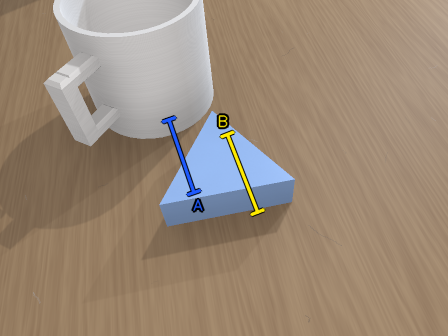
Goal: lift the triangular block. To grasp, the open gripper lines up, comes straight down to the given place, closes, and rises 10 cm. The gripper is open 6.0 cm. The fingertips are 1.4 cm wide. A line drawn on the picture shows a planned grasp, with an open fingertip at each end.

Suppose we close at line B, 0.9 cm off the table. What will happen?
A finger hits the triangular block on the way in.
